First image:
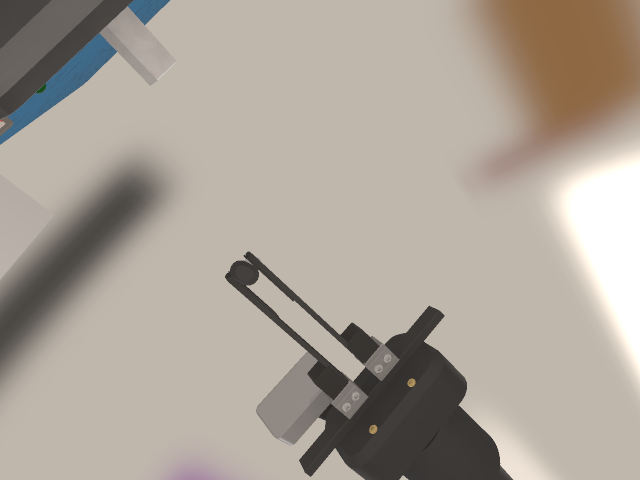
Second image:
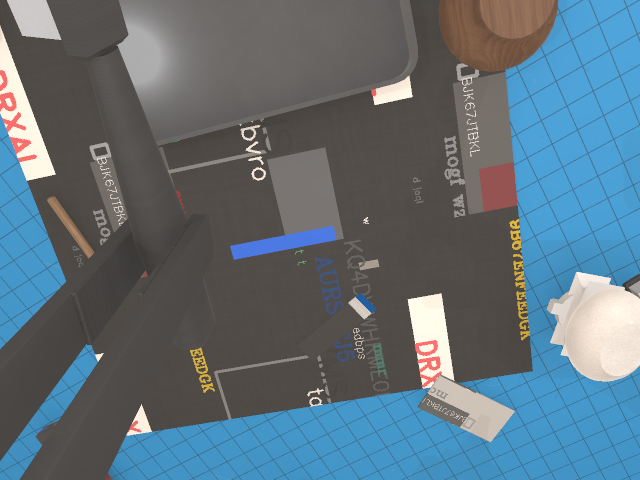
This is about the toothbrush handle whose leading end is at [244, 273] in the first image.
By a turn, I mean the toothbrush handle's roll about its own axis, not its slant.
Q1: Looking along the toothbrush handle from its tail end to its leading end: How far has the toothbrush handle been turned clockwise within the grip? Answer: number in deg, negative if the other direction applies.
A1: 16

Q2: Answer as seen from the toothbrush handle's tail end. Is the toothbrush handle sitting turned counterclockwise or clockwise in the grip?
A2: clockwise

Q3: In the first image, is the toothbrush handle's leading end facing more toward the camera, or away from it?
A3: toward

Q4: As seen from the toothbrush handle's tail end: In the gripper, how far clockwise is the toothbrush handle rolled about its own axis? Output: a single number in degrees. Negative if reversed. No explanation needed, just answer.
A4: 16
